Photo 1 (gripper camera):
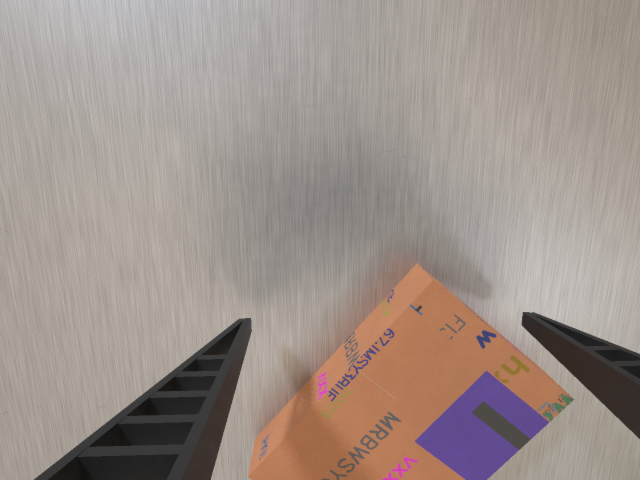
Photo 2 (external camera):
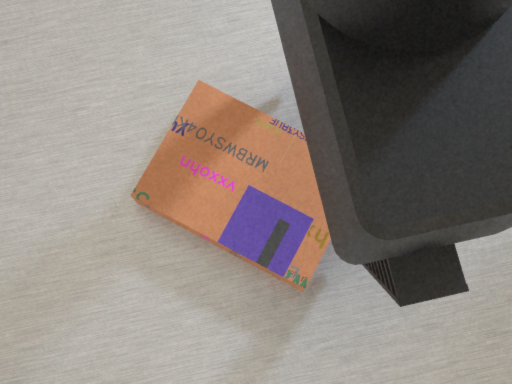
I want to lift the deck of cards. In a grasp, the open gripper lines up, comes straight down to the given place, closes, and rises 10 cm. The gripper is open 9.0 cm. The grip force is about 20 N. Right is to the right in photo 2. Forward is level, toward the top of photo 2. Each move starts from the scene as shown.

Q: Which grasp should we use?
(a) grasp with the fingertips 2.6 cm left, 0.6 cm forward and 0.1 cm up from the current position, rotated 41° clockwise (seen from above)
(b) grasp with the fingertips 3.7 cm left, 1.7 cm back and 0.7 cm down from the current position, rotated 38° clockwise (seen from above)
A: (b)

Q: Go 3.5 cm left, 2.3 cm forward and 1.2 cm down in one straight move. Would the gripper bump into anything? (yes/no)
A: yes

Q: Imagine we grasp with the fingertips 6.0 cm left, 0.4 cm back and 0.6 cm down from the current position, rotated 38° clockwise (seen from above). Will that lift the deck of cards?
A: Yes

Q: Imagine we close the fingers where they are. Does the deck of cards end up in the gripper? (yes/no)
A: no

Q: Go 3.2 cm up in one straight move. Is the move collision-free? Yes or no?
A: Yes

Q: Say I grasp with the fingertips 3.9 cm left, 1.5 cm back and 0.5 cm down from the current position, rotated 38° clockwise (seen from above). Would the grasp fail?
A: No.

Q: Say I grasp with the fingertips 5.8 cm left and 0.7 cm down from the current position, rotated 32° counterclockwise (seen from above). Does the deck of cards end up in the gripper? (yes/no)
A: no

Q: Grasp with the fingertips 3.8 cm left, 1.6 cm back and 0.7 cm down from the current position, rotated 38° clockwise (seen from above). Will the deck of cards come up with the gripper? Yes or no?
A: Yes

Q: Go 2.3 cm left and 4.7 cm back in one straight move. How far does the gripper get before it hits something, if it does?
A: About 3.1 cm

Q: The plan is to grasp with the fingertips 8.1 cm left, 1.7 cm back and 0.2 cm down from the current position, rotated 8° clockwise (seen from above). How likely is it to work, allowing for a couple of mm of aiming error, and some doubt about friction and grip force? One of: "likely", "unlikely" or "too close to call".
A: unlikely
